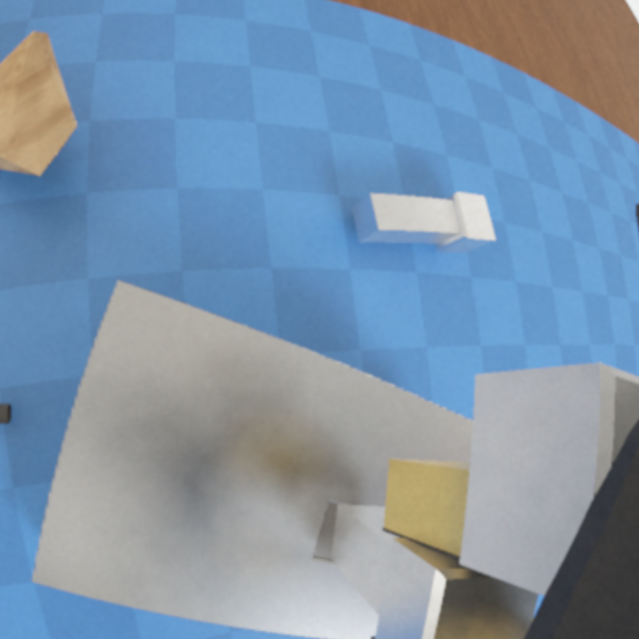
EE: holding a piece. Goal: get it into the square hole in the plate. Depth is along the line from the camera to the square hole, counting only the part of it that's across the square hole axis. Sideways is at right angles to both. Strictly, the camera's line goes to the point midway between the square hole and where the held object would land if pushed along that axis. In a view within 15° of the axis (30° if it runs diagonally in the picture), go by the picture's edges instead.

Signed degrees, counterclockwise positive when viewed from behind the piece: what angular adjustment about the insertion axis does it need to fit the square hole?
-12

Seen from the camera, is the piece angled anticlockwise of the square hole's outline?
Yes

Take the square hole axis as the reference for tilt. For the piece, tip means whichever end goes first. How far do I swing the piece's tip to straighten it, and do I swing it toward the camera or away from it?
9°, toward the camera

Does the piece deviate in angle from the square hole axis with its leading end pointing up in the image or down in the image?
up

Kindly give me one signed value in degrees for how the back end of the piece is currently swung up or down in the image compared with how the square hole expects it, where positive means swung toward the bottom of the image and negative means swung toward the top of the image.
+7°

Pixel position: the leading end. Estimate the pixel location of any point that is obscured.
(361, 532)

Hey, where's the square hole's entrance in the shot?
(347, 536)

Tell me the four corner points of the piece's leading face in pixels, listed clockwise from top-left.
(337, 504), (390, 507), (382, 559), (331, 558)

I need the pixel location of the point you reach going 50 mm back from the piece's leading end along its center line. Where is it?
(475, 624)

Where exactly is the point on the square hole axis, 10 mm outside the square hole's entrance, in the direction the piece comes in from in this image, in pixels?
(368, 546)

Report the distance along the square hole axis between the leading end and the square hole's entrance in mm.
3.9 mm

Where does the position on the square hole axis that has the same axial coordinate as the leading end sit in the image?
(355, 539)

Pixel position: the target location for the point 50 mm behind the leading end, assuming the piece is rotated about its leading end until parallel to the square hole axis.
(524, 601)

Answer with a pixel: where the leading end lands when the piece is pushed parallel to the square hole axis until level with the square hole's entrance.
(353, 529)
